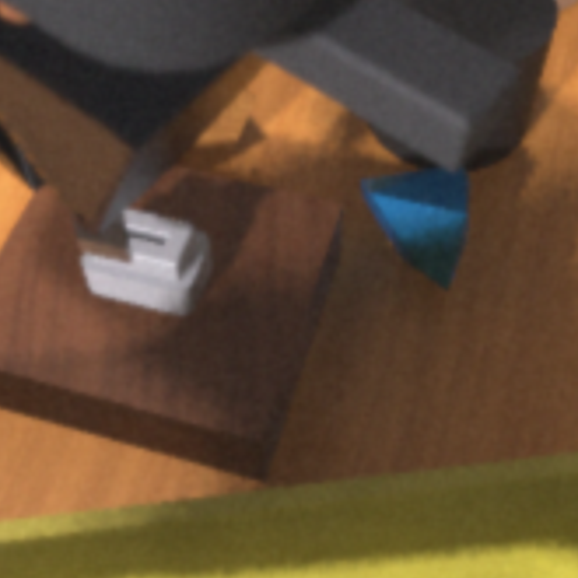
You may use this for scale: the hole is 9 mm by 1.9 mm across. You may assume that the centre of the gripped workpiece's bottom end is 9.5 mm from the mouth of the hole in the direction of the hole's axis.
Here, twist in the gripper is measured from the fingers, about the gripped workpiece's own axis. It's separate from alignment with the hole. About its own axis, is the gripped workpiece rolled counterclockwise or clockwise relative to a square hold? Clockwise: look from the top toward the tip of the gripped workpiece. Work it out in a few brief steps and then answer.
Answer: Across its tip, its midline runs from (82, 249) to (132, 261)
Square in the fingers, that would run from (88, 241) to (126, 269)
So it's rolled about 24° counterclockwise
=> counterclockwise
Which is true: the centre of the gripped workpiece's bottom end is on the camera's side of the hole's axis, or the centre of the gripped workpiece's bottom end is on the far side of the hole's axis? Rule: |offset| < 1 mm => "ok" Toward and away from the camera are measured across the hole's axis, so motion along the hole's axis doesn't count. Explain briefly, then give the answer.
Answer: Tip at (107, 255), hole at (141, 233)
Gap along the axis ≈ 9.5 mm
Pushed straight in, it lands at (117, 288)
Its miss has a component of 47.4 px towards the camera
Scale that way ≈ 4.71 px/mm
Offset = 47.4 / 4.71 = 10.1 mm
=> camera's side
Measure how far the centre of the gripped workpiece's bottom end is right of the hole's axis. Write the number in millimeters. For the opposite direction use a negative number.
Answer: -6.3
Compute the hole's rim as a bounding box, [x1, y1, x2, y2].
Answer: [115, 223, 167, 243]
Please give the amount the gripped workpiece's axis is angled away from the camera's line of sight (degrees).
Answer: 34
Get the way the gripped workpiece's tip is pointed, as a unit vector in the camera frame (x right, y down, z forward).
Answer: [-0.03, 0.52, 0.85]
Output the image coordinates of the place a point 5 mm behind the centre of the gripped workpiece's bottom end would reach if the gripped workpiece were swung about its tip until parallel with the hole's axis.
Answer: (101, 236)
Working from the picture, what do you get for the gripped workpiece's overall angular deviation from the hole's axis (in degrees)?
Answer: 4
